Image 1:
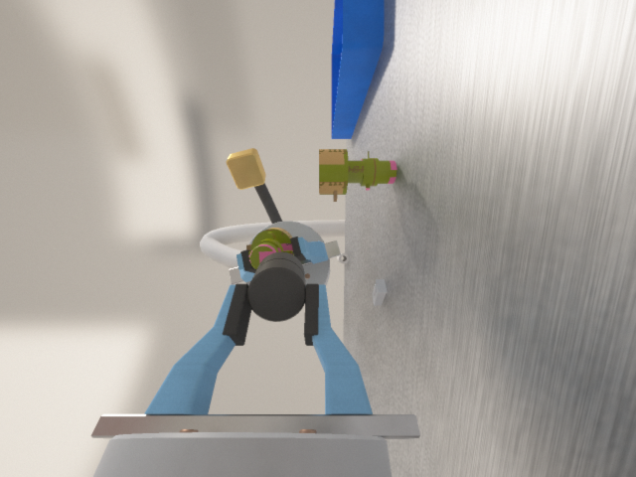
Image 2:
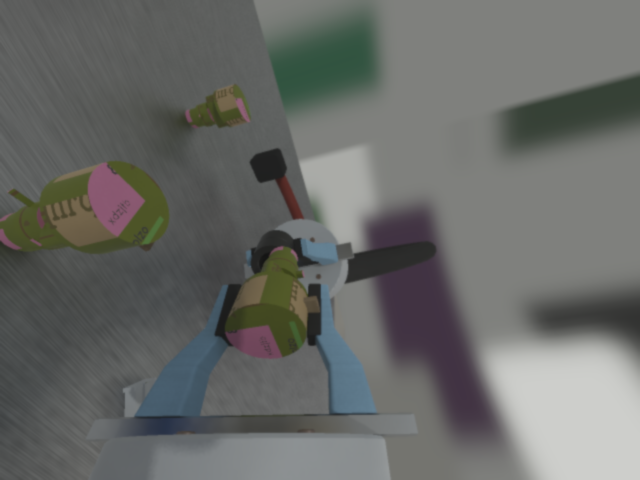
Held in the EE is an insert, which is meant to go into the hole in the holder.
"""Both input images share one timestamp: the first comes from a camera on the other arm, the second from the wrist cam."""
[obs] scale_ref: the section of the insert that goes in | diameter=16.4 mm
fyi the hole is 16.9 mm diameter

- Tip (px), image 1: [263, 258]
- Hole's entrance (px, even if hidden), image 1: [281, 274]
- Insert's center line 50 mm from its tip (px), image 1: [275, 246]
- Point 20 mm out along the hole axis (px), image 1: [282, 264]
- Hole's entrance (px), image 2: [272, 264]
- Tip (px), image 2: [283, 257]
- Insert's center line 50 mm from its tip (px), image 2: [267, 326]
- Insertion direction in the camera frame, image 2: [-0.05, -0.39, 0.92]
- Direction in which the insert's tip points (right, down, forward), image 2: [-0.02, -0.48, 0.88]
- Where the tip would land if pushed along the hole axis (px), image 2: [285, 250]
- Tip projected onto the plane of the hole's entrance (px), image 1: [260, 263]
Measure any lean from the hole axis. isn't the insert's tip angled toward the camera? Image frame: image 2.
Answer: yes
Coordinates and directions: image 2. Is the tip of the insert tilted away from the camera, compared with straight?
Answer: No
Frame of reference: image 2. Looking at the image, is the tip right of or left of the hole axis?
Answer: Right
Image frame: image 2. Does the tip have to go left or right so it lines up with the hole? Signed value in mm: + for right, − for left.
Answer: -5.8
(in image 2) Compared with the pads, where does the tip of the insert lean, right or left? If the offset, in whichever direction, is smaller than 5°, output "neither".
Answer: neither
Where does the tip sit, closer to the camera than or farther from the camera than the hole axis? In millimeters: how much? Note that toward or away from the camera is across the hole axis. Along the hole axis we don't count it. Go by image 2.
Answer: Closer, 12.0 mm
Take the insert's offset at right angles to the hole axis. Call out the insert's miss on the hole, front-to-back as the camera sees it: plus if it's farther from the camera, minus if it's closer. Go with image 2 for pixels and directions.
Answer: -12.0 mm
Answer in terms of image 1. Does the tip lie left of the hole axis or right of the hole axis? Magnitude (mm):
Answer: Left, 12.9 mm
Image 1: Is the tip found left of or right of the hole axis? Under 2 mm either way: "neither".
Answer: Left
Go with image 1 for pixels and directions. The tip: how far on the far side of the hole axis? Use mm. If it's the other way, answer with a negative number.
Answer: -3.3
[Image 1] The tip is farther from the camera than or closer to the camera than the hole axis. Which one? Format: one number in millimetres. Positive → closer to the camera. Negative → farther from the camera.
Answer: 3.3
